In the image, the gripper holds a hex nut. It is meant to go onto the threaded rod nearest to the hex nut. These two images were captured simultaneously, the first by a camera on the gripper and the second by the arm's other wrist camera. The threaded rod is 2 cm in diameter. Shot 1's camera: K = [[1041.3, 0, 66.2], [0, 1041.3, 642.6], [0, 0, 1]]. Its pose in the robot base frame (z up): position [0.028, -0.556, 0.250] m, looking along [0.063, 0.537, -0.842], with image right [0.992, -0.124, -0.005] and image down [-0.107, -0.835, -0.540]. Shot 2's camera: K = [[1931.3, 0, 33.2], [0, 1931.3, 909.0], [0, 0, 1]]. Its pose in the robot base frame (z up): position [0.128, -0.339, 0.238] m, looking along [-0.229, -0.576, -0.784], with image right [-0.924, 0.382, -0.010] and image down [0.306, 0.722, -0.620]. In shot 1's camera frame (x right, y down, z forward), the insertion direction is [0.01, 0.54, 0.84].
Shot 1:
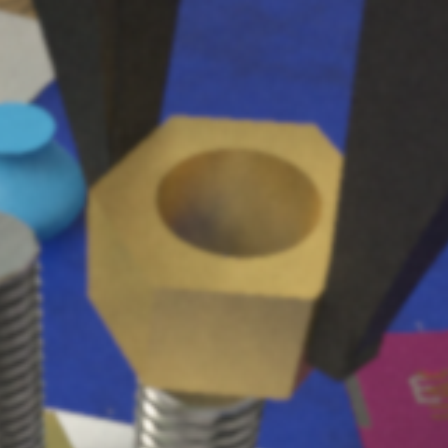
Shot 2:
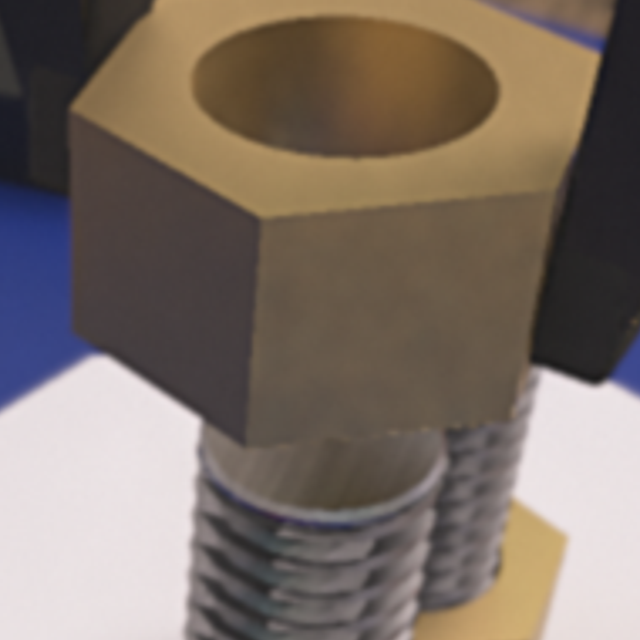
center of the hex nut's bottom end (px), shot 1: x=221, y=307
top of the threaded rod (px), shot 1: x=205, y=362
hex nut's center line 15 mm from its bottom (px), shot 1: x=236, y=215
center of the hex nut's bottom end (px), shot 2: x=320, y=311
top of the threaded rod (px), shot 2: x=322, y=434
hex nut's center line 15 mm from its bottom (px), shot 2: x=341, y=112
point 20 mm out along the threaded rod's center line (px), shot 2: x=353, y=199
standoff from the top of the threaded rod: 10.6 mm
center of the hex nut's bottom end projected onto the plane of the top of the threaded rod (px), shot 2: x=306, y=430
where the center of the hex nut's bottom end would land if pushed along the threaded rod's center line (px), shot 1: x=213, y=367

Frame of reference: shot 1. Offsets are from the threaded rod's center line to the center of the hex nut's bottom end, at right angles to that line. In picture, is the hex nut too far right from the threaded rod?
Yes

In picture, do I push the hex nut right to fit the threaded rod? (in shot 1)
No

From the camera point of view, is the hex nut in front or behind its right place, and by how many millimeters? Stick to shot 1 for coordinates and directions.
In front, 0.7 mm

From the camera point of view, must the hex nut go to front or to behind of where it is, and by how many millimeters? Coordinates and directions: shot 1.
To behind, 0.7 mm

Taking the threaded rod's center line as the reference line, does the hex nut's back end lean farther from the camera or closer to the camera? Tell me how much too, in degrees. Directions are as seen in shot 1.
closer, 3 degrees

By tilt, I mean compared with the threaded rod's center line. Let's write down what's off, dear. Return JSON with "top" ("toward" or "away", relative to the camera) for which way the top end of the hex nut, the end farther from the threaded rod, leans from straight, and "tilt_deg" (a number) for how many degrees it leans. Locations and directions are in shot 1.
{"top": "toward", "tilt_deg": 3}

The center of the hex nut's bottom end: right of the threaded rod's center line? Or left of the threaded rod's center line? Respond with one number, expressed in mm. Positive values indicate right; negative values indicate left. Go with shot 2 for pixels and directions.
-1.3

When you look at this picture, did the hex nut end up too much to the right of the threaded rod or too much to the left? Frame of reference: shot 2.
left
